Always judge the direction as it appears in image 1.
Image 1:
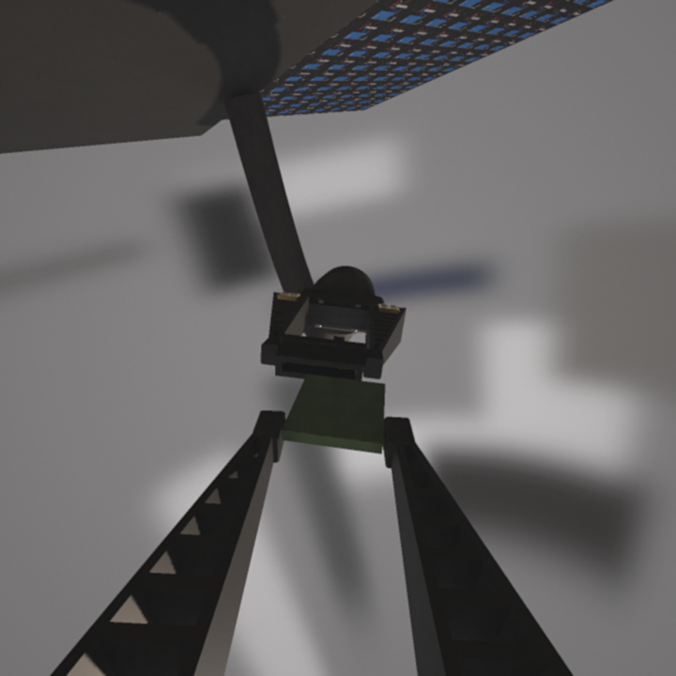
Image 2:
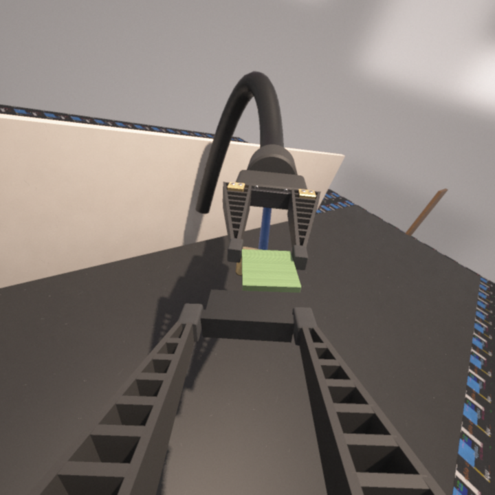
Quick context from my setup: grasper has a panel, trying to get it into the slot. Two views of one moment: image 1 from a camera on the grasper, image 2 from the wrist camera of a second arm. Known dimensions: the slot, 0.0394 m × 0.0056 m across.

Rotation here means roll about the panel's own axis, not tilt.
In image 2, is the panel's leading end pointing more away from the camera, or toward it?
toward
